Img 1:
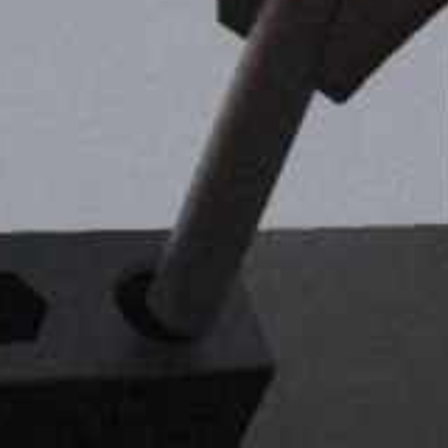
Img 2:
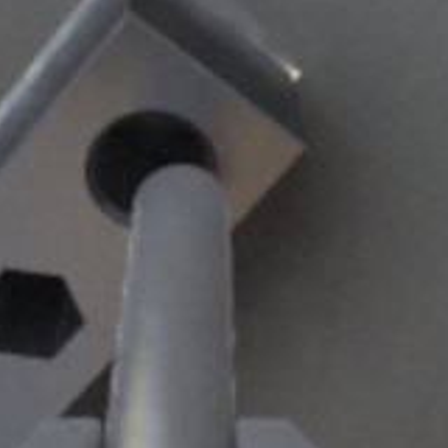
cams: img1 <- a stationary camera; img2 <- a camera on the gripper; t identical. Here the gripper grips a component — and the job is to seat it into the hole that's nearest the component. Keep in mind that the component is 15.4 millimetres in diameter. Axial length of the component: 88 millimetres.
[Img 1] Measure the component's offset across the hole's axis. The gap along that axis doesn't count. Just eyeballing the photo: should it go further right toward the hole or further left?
It should go further left.

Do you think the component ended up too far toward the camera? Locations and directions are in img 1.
Yes

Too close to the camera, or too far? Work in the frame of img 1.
Too close.
